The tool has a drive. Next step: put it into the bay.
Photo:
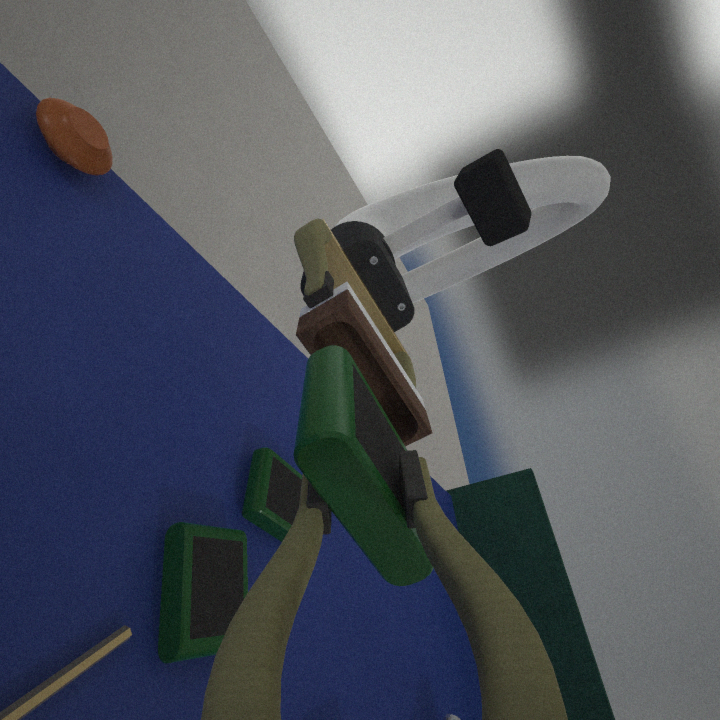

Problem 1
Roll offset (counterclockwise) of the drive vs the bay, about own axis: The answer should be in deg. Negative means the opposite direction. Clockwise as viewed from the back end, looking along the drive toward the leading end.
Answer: -4
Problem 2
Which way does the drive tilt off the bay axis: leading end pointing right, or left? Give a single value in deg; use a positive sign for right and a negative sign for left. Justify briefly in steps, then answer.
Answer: Leading end at [362, 415]
30 mm back along its center line: [366, 470]
If it were straight, that would be at [366, 470]
The difference has a component of 0.3 px left
At about 3.21 px/mm, that's 0.3 / 3.21 = 0.1 mm
Its back end leans asin(0.1 / 30) = 0° that way
Answer: 0
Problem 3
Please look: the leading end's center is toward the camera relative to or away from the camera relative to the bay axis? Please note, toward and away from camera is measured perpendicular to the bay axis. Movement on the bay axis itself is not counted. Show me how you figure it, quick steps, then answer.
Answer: Leading end at [362, 415], bay at [368, 387]
Gap along the axis ≈ 21.8 mm
Pushed straight in, it lands at [360, 385]
Its miss has a component of 3.5 px toward the camera
Scale that way ≈ 2.07 px/mm
Offset = 3.5 / 2.07 = 1.7 mm
Answer: toward
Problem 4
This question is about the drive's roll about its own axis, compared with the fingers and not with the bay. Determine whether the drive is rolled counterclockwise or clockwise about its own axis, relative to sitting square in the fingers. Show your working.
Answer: Across its leading end, its midline runs from [345, 422] to [379, 407]
Square in the fingers, that would run from [343, 416] to [381, 414]
So it's rolled about 24° counterclockwise
Answer: counterclockwise
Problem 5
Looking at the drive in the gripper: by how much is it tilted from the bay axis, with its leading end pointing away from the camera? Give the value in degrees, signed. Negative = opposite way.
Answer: 0
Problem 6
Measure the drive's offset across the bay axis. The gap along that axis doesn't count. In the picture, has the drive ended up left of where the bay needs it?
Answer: Yes
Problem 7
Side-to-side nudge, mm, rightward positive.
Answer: 3.3 mm
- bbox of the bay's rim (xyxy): [314, 322, 417, 444]
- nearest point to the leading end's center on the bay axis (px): [371, 418]
